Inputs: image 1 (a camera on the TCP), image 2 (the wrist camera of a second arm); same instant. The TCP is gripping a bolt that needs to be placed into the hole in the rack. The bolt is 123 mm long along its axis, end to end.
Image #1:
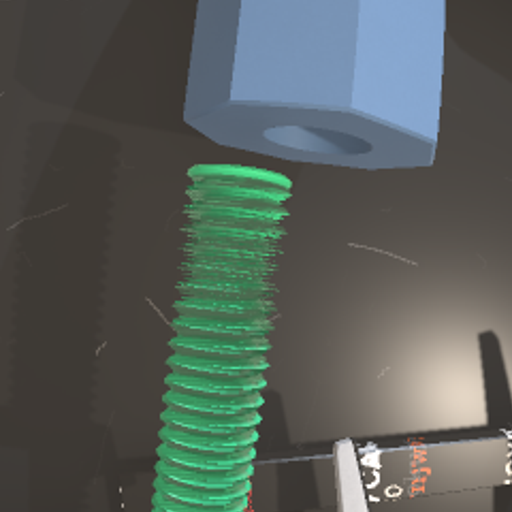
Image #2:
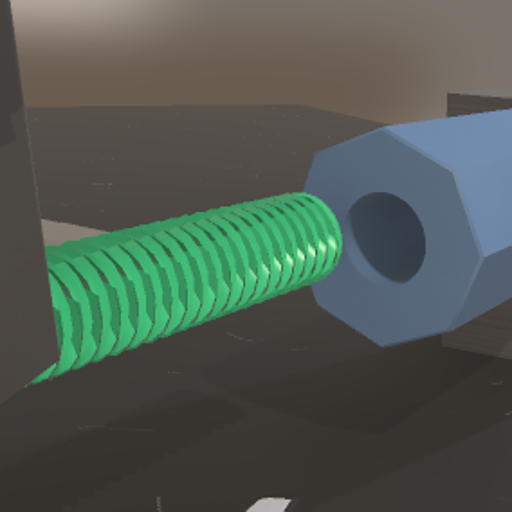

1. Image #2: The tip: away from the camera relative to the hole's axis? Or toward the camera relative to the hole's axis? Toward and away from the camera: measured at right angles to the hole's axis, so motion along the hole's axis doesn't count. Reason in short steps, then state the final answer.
Image #2: tip at (306, 236), hole at (383, 239)
Image #1: tip at (240, 173), hole at (317, 141)
Let g be the gap along the axis, d the offset away from image #2's camera, and s the offset downward in image #2
s ≈ -5.6 mm
In image #2 it looks 15.4 mm out along the axis: 0.57 g + 0.82 d + 0.02 s = 15.4
In image #1 it looks 7.8 mm out along the axis: 0.97 g + 0.04 d + 0.22 s = 7.8
Solving: g = 8.8 mm, d = 12.8 mm
Answer: away
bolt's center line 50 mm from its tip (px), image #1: (208, 431)
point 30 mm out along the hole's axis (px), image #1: (299, 294)
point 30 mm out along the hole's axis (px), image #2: (298, 268)
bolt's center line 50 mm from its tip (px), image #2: (123, 289)
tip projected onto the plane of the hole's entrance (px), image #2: (330, 229)
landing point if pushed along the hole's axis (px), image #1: (245, 128)

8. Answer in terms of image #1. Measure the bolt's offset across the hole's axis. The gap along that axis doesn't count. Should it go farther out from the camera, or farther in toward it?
Farther out from the camera, 2.5 mm.

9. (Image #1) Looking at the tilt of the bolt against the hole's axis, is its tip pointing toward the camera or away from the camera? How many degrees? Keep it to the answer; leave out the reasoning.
0°
